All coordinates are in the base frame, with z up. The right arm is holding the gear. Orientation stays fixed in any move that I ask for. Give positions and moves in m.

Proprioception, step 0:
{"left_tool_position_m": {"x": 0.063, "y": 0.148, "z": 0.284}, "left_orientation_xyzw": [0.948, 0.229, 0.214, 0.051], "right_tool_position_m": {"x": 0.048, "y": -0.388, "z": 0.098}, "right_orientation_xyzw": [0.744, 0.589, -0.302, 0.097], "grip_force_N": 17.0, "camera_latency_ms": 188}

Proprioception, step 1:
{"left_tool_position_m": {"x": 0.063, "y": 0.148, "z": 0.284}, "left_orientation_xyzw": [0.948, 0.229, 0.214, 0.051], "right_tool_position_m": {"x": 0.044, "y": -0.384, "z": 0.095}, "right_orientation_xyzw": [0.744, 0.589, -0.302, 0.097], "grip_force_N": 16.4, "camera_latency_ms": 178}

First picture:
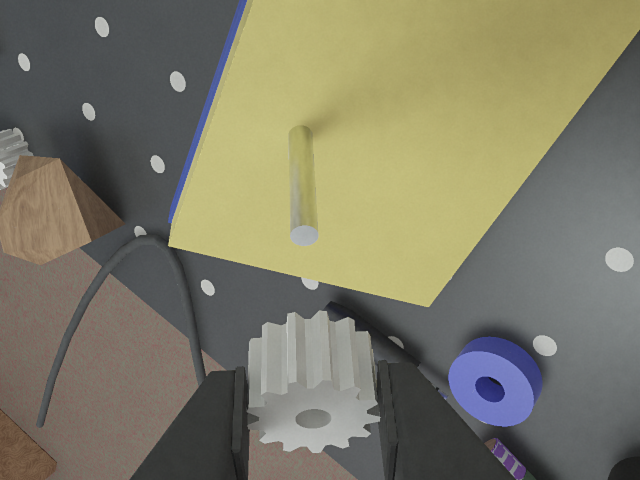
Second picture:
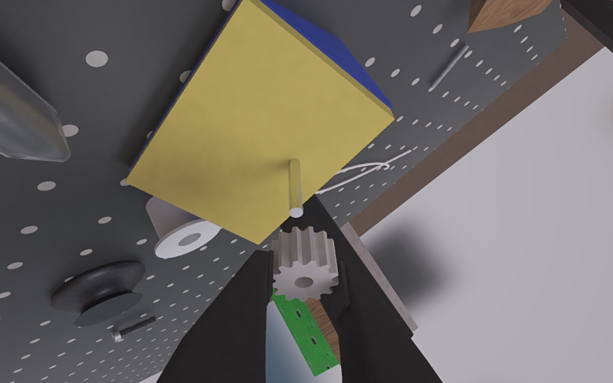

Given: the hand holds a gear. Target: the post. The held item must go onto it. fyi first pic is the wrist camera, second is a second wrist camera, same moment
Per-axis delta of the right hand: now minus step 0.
{"x": -0.004, "y": 0.004, "z": -0.003}
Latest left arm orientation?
[0.948, 0.229, 0.214, 0.051]
